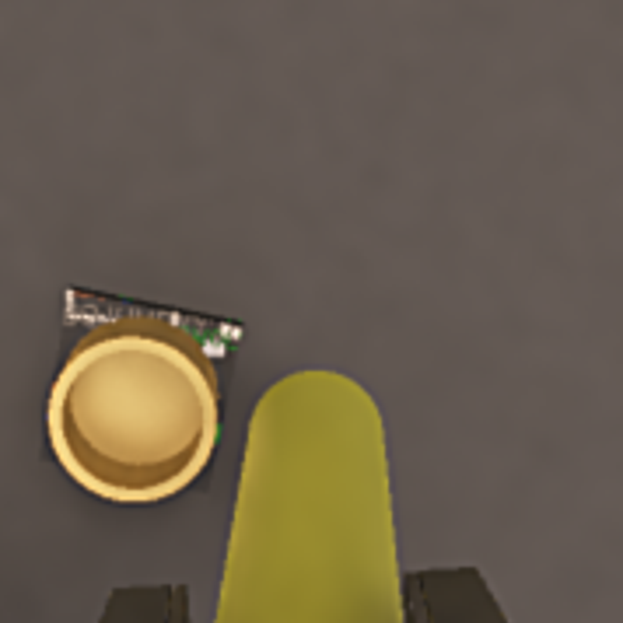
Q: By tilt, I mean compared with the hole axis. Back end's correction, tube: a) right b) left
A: a
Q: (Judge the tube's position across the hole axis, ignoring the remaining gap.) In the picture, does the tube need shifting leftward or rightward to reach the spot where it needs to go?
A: It needs shifting leftward.
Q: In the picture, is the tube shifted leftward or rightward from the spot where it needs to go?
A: It's shifted rightward.
